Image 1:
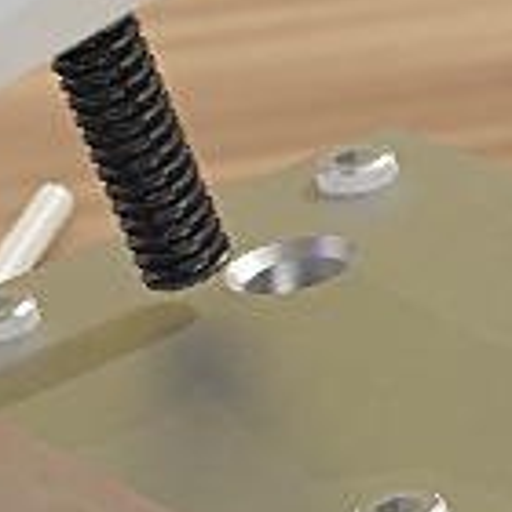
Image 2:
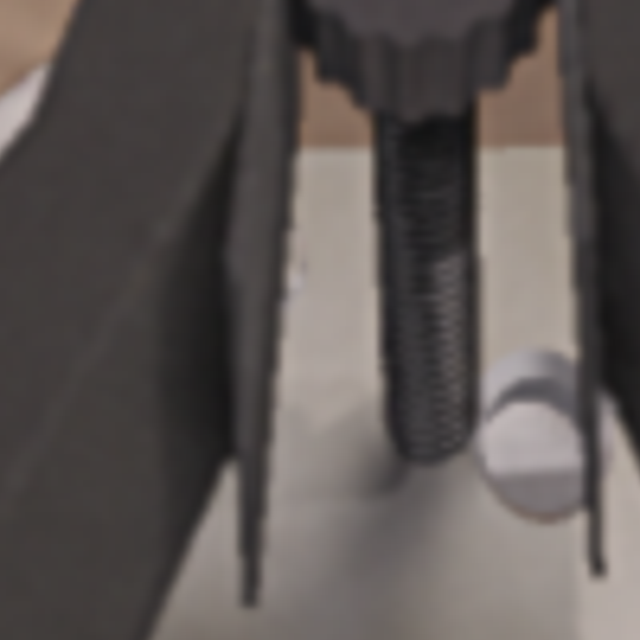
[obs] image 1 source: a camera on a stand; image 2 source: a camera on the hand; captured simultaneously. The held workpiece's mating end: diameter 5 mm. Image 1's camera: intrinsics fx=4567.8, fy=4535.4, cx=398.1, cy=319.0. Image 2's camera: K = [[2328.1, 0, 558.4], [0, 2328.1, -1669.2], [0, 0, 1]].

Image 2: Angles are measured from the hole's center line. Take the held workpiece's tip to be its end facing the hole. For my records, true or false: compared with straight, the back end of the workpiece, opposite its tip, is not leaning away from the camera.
True

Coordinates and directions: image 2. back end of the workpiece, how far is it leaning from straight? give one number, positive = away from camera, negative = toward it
-2.5°

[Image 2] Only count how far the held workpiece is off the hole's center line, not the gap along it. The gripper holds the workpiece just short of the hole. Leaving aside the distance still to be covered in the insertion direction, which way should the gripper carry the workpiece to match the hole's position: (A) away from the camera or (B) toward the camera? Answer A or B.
A

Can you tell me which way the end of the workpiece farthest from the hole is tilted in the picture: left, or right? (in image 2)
Left

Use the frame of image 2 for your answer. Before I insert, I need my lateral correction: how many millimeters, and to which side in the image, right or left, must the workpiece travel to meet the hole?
5.3 mm, right
